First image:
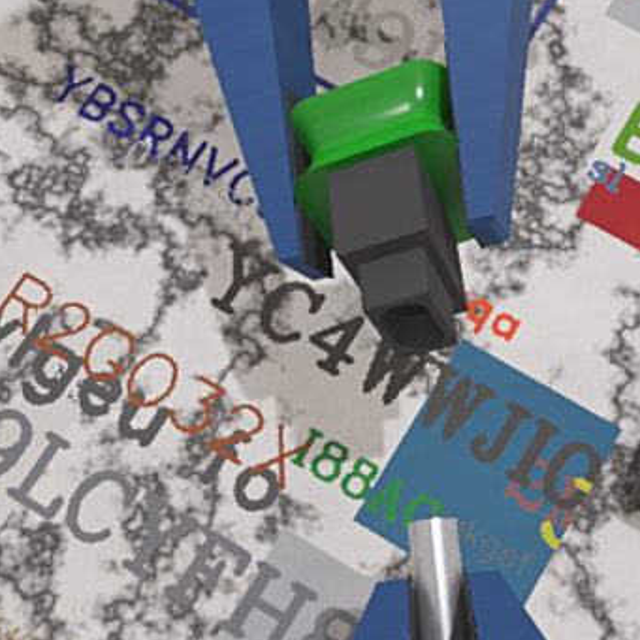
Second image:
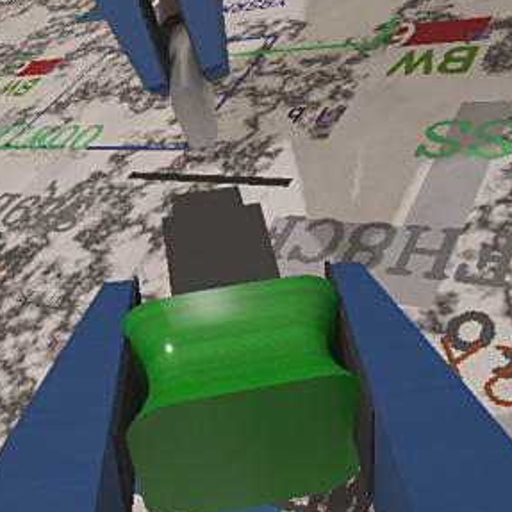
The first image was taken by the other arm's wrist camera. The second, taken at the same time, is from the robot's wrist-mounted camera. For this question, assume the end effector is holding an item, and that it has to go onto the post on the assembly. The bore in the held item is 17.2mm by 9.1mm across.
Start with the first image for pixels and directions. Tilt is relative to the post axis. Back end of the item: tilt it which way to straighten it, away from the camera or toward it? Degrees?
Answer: Toward the camera, 10°
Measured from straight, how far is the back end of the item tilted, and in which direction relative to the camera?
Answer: 10°, away from the camera
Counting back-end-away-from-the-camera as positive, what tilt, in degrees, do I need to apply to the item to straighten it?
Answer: -10 degrees
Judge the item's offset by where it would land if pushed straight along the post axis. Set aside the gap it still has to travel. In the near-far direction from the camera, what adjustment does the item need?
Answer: Move it nearer the camera.
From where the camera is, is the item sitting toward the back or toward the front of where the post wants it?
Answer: back
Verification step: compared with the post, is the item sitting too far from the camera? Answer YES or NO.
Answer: YES
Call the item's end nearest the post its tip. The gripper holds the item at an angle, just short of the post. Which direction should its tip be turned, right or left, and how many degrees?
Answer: Left, 2 degrees
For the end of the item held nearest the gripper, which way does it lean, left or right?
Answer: left
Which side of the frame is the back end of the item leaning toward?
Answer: Left
